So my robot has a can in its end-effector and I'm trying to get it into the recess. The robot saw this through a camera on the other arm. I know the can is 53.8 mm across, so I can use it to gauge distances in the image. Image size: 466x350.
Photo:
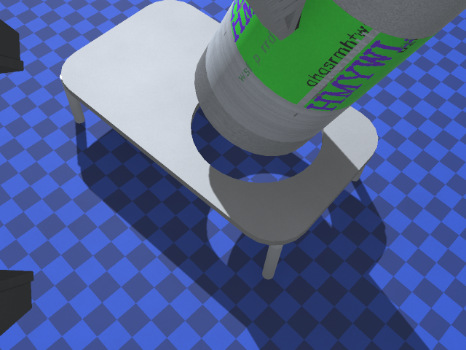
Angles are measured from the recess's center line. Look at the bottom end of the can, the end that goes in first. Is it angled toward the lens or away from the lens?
away
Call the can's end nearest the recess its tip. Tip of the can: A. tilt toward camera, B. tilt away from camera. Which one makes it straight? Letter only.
A
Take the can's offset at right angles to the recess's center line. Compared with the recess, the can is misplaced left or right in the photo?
Left
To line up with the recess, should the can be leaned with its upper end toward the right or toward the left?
Its upper end should be leaned toward the left.
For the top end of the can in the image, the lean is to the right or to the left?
right
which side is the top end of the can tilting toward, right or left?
right
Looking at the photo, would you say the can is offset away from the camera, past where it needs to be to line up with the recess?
Yes
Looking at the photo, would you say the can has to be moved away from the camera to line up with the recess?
No
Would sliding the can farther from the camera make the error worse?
Yes
